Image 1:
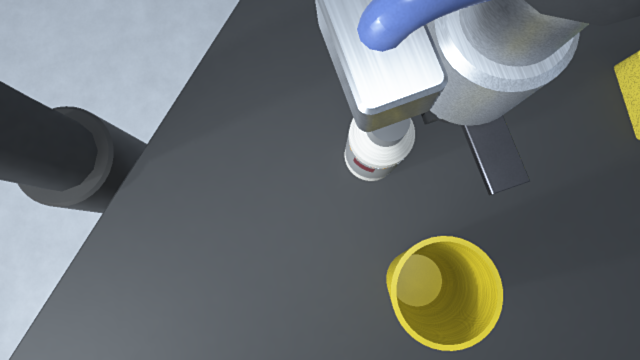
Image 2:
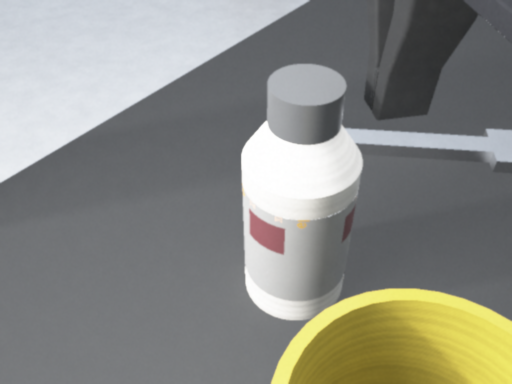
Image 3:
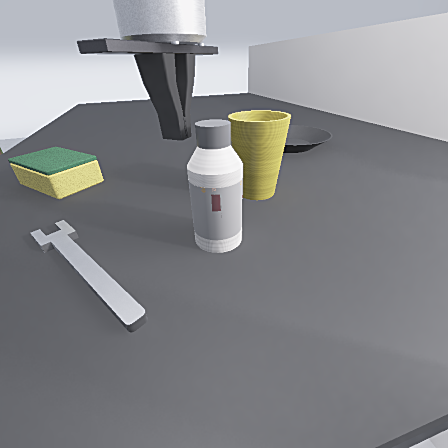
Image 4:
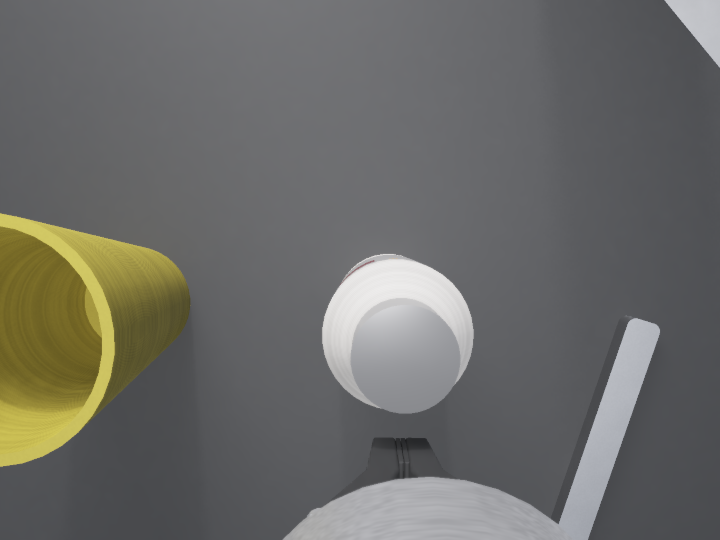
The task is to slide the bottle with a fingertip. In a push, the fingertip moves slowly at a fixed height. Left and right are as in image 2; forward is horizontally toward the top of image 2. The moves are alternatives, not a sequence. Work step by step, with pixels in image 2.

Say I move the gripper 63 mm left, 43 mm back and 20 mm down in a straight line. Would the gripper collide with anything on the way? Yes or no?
Path of the gripper's tip: (395, 106) to (228, 225)
Height above the table: 98 mm to 78 mm
After 13 mm, a finger hits the bottle at (342, 77).
Answer: Yes

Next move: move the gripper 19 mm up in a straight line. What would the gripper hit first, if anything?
Path of the gripper's tip: (395, 106) to (404, 60)
Height above the table: 98 mm to 118 mm
Nothing is in the way.
Answer: Nothing
